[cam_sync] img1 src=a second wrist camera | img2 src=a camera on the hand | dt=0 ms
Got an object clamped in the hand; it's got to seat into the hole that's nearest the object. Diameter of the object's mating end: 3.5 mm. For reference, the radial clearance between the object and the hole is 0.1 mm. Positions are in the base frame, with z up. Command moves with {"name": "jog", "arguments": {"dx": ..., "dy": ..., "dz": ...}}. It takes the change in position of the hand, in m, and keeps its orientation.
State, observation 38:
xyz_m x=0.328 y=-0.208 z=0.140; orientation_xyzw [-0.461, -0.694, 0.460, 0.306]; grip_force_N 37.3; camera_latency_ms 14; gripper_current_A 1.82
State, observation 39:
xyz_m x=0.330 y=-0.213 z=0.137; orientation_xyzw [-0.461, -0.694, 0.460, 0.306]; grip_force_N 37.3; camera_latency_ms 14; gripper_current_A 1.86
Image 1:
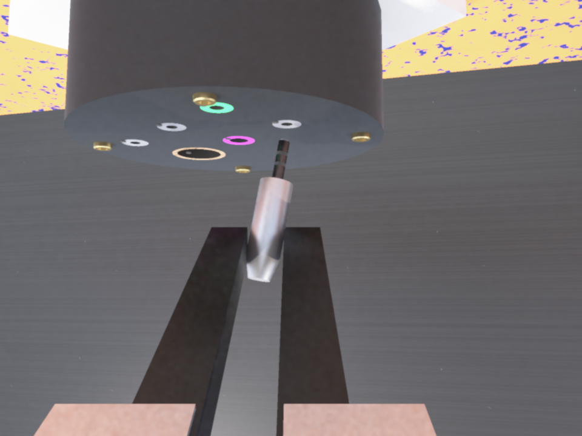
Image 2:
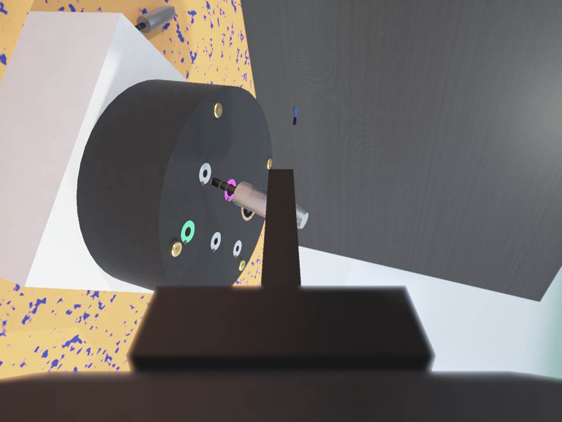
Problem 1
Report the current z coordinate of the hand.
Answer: 0.137
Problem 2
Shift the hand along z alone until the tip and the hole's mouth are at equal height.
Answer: {"name": "jog", "arguments": {"dx": 0.000, "dy": 0.000, "dz": -0.006}}
